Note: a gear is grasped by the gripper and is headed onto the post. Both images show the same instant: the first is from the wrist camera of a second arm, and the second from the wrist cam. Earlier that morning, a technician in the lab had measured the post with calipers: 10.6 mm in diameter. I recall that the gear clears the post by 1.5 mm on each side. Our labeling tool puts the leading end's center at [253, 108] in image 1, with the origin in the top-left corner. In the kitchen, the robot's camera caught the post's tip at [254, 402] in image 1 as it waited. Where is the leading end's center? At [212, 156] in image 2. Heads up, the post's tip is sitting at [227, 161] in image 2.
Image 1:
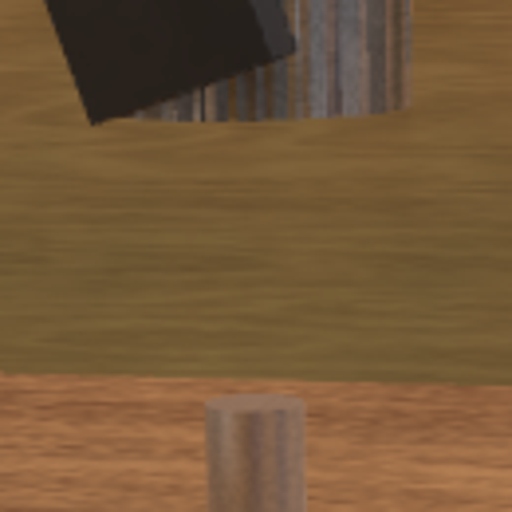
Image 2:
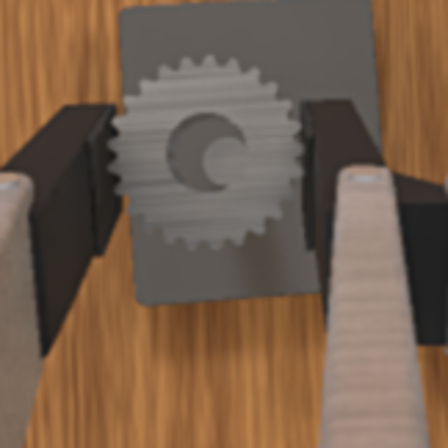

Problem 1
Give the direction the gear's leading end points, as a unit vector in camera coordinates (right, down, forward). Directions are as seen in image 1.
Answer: [0.03, 0.99, 0.14]
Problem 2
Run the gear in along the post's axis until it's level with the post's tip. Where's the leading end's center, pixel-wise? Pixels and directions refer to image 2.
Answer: [221, 160]
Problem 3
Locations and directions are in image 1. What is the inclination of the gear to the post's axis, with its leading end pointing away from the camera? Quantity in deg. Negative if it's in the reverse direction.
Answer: 0
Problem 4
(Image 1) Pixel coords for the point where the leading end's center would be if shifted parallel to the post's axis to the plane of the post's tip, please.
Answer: [260, 400]
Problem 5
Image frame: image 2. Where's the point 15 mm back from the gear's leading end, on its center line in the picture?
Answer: [207, 153]
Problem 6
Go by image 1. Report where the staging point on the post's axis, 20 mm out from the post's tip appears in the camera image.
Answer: [249, 215]
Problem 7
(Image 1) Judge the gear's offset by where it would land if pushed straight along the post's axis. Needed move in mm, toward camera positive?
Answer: 1 mm
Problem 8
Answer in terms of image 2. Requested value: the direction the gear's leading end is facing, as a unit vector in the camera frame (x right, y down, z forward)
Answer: [-0.06, 0.06, 1.00]
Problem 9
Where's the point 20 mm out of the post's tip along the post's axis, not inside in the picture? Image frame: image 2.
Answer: [223, 159]
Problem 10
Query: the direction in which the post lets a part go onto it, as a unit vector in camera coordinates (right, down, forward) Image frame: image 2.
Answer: [-0.06, 0.06, 1.00]
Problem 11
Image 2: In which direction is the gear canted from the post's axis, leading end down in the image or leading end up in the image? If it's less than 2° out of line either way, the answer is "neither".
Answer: neither
